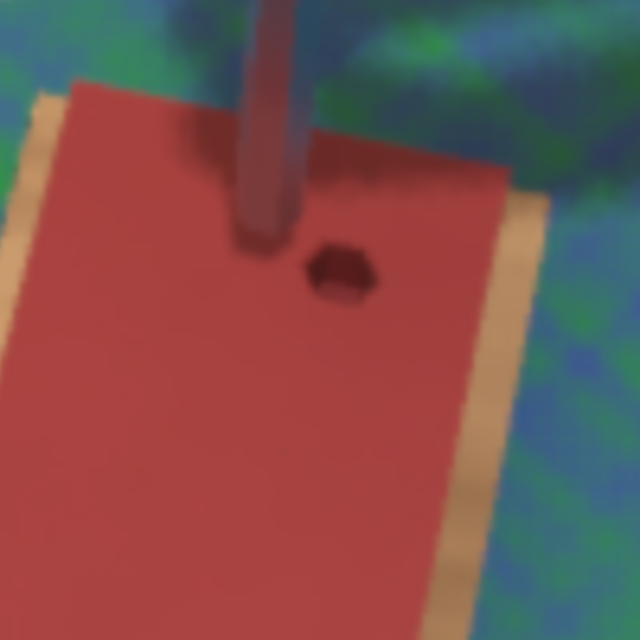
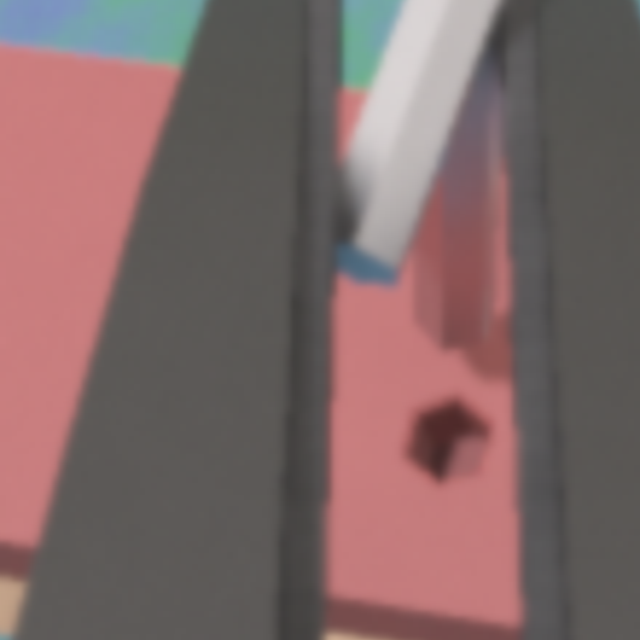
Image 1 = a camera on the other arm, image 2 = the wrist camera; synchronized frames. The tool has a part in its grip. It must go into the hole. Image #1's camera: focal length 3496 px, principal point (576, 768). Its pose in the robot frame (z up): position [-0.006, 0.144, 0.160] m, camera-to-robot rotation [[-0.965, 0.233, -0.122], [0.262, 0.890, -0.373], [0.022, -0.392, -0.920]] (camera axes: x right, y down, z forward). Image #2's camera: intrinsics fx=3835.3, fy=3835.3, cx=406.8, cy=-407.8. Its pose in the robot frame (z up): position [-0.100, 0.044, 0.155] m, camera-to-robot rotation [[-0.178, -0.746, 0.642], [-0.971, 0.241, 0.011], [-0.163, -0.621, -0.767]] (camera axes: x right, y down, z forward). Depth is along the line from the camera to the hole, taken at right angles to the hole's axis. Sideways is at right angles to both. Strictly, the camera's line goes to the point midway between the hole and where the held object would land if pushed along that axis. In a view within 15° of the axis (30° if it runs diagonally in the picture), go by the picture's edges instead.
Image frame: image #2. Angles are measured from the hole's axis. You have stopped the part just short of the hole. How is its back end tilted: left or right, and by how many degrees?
Right, 9°
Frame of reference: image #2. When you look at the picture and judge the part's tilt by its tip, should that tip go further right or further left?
The tip should go further right.
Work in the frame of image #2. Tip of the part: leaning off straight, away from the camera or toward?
Away
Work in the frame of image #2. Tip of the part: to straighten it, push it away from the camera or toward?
Toward
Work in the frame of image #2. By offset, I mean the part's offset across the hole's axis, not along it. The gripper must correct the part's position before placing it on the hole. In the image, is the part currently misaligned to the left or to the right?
To the right
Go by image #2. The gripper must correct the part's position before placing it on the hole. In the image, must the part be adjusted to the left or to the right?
To the left
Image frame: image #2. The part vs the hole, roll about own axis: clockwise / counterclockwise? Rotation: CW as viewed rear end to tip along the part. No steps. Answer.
Clockwise
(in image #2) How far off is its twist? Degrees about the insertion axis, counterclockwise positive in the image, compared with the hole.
-7
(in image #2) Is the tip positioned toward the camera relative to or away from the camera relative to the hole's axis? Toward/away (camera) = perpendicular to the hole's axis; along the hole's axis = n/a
Away
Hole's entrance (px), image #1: (341, 271)
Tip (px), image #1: (267, 212)
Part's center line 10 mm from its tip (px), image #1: (279, 70)
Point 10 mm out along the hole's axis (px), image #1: (353, 167)
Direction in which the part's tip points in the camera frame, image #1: [-0.13, 0.54, 0.83]
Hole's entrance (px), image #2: (447, 439)
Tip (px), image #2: (455, 316)
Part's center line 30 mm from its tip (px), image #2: (460, 7)
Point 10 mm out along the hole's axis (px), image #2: (404, 351)
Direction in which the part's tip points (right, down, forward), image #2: [0.00, 0.53, 0.85]
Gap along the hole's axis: 4.0 mm
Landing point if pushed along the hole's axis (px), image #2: (471, 352)
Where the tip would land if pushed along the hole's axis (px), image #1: (264, 253)
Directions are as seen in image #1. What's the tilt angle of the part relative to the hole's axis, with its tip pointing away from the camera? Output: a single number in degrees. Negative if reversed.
-11
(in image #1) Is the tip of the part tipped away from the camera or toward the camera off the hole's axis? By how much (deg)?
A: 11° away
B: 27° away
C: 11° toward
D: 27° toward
C
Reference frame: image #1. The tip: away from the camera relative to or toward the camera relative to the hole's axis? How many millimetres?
Away, 0.6 mm
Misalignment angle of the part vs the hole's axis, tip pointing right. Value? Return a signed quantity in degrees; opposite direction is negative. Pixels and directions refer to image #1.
0
